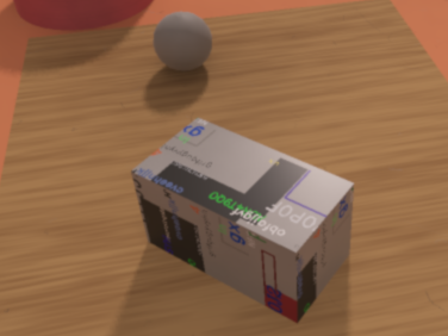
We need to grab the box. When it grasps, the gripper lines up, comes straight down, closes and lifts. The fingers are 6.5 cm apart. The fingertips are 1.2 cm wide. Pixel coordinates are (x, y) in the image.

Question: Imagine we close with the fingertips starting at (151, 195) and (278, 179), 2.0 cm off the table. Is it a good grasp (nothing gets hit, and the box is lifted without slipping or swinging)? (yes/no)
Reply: no
